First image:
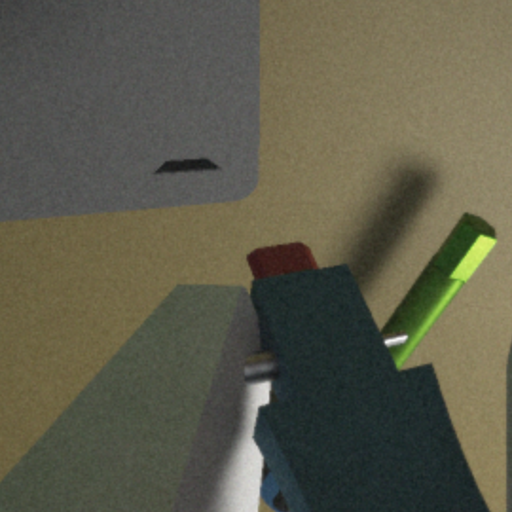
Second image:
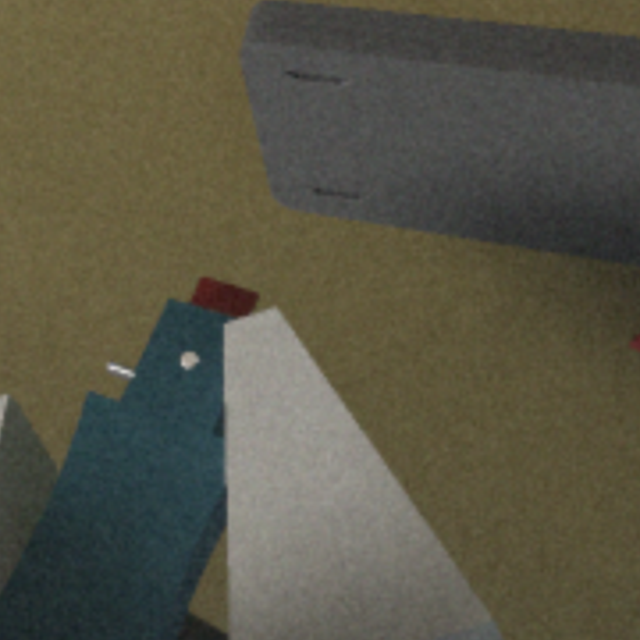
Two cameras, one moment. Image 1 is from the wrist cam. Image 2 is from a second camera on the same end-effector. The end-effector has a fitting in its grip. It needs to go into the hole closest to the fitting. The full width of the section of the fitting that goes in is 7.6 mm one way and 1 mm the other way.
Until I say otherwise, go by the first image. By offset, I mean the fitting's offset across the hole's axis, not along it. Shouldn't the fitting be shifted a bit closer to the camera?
No

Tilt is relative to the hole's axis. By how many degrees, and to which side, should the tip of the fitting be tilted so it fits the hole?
2° to the right

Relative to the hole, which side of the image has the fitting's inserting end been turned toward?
Left

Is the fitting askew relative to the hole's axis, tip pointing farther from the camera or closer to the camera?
Closer

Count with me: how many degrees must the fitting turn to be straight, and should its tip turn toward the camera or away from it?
13 degrees, away from the camera.
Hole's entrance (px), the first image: (187, 165)
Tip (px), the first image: (278, 247)
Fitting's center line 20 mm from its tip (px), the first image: (342, 397)
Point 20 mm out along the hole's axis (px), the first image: (212, 251)
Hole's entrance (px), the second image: (317, 79)
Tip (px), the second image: (231, 286)
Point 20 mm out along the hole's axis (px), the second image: (288, 216)
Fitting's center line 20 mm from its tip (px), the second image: (167, 435)
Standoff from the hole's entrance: 27 mm
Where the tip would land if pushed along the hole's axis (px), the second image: (276, 97)
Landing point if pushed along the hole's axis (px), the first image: (230, 127)

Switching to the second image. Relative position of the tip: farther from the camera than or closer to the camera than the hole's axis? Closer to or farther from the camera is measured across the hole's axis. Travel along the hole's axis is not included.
Farther

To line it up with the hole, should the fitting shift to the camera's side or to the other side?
the camera's side
